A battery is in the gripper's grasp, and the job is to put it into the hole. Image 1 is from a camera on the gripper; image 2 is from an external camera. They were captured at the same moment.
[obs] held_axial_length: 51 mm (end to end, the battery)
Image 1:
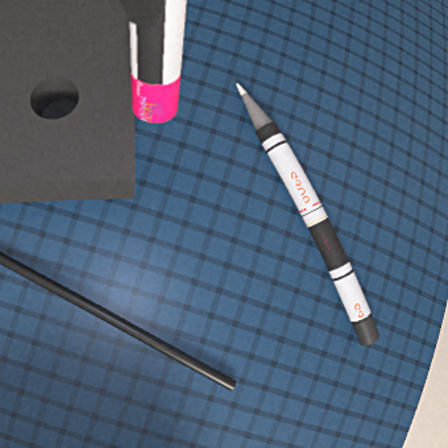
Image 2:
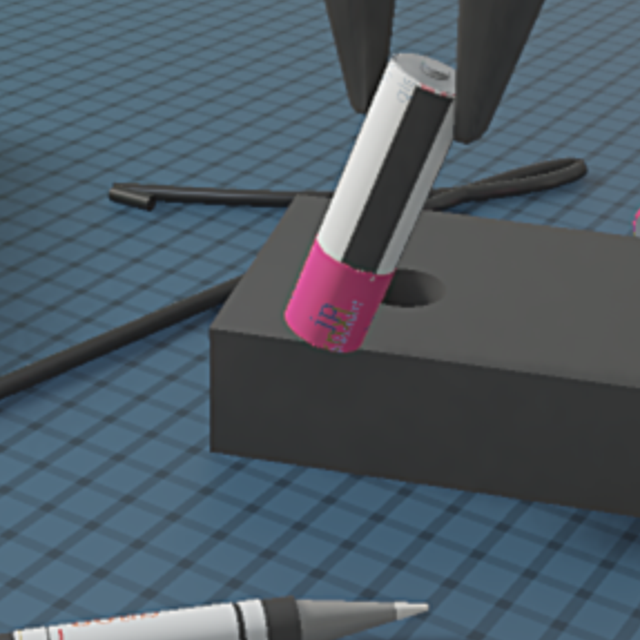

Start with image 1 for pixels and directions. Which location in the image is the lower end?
(154, 107)

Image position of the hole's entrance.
(54, 97)

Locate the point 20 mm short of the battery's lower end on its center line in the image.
(156, 60)

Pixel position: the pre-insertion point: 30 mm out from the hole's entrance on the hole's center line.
(37, 51)

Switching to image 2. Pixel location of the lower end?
(323, 329)

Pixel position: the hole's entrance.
(402, 287)

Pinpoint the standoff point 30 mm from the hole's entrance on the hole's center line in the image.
(411, 140)

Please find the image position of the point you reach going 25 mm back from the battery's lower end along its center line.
(376, 207)

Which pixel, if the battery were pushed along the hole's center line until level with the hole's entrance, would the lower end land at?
(322, 361)

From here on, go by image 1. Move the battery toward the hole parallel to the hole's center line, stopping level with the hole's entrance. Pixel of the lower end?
(153, 115)

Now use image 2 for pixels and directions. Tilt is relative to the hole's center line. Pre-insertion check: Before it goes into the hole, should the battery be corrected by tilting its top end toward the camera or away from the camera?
Its top end should be tilted 2° away from the camera.

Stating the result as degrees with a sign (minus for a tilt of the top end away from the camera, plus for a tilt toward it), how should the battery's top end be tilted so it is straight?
-2°

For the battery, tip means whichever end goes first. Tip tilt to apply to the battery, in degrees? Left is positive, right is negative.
-19°

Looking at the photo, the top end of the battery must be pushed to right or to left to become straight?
left

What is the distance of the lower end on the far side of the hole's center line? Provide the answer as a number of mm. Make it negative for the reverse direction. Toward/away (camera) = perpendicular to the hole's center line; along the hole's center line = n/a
-31.0

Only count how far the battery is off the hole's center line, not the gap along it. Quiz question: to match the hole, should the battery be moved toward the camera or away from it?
Away from it
